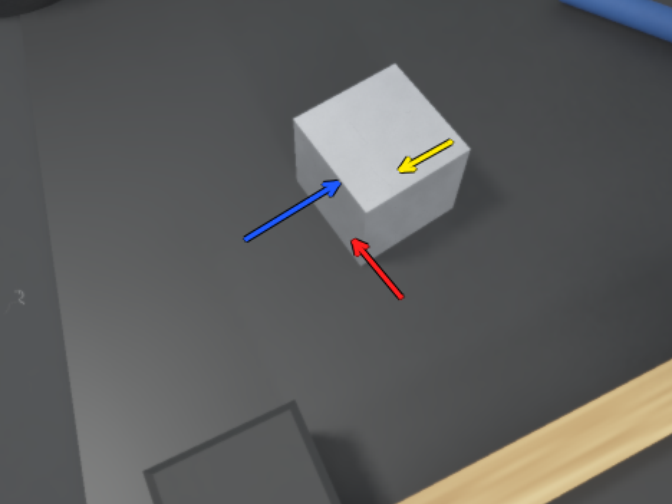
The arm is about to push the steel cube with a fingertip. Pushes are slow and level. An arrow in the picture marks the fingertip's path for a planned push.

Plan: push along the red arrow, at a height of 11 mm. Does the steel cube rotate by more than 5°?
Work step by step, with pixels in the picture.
The push goes from [400, 297] to [354, 241].
In the picture, it goes mostly up.
The center of mass is at [377, 166]. Projected to the push's height, it's at [375, 182].
The push's line passes left of the center of mass.
Pushing up, left of the center of mass, turns it clockwise.
Answer: Yes
